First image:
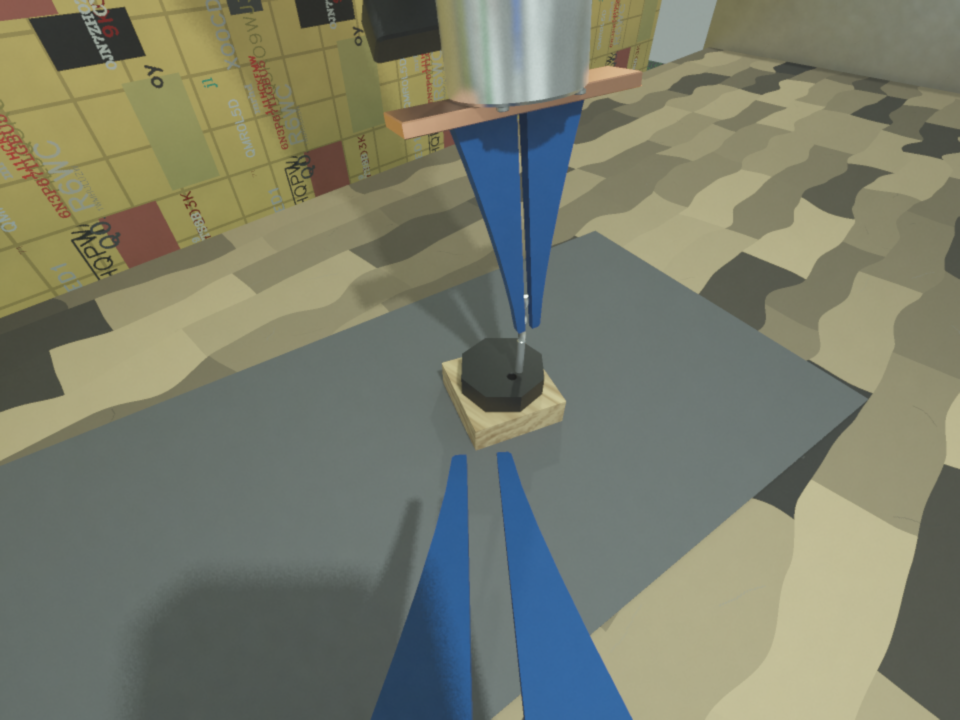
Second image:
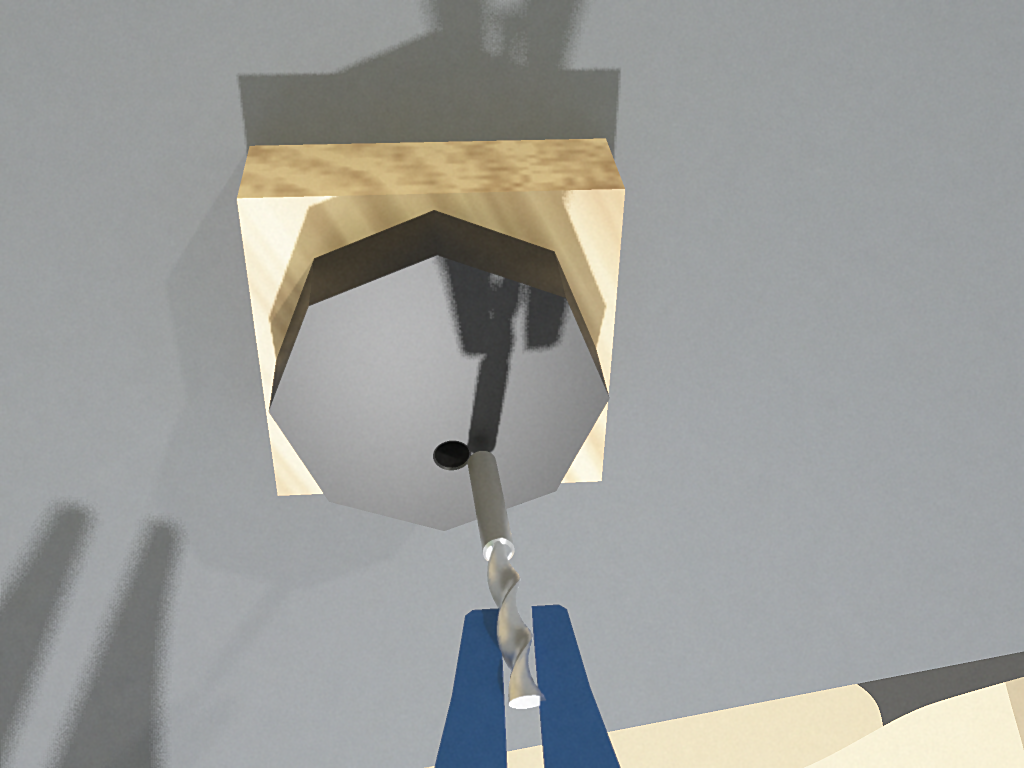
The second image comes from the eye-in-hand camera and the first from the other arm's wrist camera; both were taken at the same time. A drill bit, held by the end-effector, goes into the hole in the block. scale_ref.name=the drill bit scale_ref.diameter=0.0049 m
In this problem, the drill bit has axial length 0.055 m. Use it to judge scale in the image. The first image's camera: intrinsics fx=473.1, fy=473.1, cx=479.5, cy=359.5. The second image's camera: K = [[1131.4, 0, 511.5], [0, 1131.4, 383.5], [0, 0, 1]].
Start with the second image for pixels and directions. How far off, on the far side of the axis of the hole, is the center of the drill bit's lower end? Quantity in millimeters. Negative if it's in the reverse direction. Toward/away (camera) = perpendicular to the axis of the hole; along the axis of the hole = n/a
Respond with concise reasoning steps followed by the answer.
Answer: The second image: leading end at (481, 461), hole at (452, 455)
The first image: leading end at (518, 371), hole at (511, 376)
Let g be the gap along the axis, d the offset away from the second image's camera, and s the offset to the right in the second image
s ≈ 4.9 mm
In the second image it looks 1.3 mm out along the axis: 0.63 g + 0.78 d - 0.02 s = 1.3
In the first image it looks 3.6 mm out along the axis: 0.68 g - 0.63 d + 0.38 s = 3.6
Solving: g = 2.4 mm, d = -0.2 mm
Answer: -0.2

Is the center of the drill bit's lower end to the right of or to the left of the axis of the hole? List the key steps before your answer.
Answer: Leading end at (481, 461), hole at (452, 455)
Gap along the axis ≈ 2.4 mm
Pushed straight in, it lands at (480, 452)
Its miss has a component of 28.6 px to the right
Scale that way ≈ 5.83 px/mm
Offset = 28.6 / 5.83 = 4.9 mm
Answer: Right

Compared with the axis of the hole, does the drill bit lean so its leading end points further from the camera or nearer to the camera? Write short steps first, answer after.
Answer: If it were straight, the drill bit would be seen about 40° from end-on
It's seen about 35° from end-on
Its rear end leans 40 - 35 = 5° nearer to the camera, so its leading end points further from the camera
Answer: Further

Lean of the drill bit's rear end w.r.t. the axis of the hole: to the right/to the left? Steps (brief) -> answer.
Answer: Leading end at (481, 461)
50 mm back along its center line: (522, 674)
If it were straight, that would be at (506, 697)
The difference has a component of 17.5 px to the right
At about 7.51 px/mm, that's 17.5 / 7.51 = 2.3 mm
Its rear end leans asin(2.3 / 50) = 3° that way, so its leading end points to the left
Answer: Right
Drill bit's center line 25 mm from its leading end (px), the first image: (521, 339)
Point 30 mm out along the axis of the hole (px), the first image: (514, 341)
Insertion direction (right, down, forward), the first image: [0.00, 0.70, 0.71]
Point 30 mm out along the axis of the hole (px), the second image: (461, 581)
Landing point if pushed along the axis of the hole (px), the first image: (518, 373)
